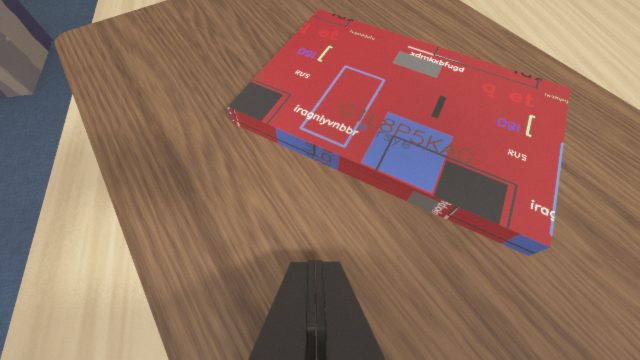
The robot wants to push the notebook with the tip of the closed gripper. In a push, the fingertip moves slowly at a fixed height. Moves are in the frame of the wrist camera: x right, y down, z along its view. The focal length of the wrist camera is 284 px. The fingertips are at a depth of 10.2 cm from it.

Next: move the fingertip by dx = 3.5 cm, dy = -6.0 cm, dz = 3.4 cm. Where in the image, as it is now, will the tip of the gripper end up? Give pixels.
(388, 127)

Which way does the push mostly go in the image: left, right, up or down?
up

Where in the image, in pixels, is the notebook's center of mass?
(401, 106)

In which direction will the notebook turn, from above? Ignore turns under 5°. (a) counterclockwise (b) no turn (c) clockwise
b
